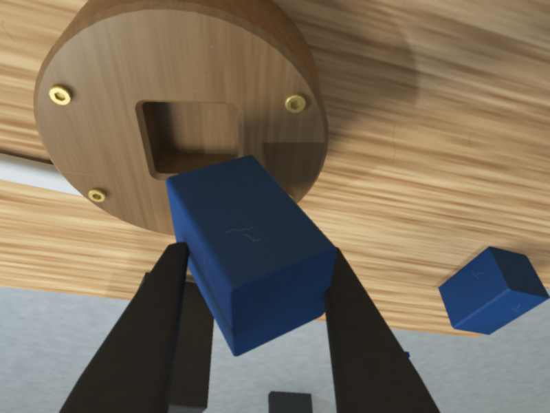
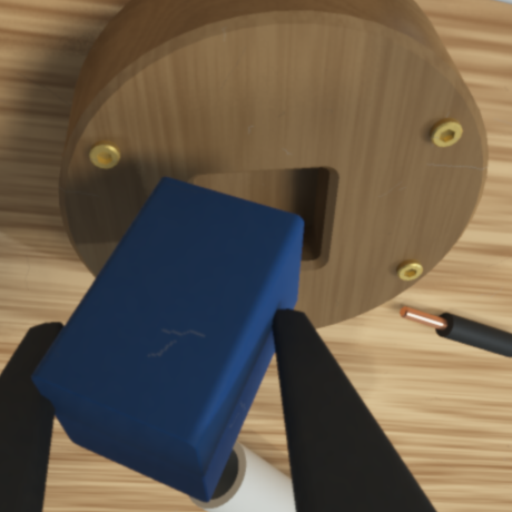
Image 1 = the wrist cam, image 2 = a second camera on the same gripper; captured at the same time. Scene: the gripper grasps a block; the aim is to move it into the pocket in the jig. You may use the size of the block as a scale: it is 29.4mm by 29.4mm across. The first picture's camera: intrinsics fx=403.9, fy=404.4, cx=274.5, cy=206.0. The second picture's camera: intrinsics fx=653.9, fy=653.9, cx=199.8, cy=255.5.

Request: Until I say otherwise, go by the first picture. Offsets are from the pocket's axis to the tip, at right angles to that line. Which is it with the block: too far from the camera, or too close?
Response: Too far from the camera, 10 mm.
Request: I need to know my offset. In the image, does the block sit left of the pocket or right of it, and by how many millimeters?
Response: Right of it, 9 mm
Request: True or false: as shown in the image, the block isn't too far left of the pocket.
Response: True
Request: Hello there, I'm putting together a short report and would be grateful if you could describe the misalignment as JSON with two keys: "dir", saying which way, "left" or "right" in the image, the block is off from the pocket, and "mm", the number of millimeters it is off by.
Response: {"dir": "right", "mm": 9}
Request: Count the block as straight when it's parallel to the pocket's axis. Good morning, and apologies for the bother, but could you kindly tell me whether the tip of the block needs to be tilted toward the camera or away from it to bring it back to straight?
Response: Toward
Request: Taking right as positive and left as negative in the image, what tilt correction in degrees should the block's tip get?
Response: 25°
